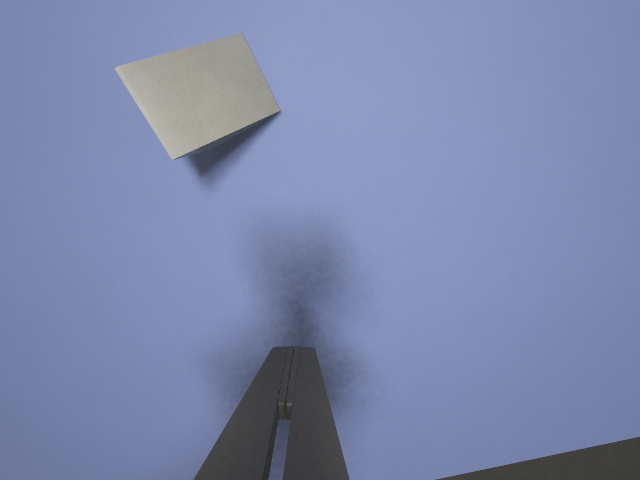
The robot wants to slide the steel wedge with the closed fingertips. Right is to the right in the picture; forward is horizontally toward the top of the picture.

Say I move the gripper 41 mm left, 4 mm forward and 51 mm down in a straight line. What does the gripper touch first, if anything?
Nothing
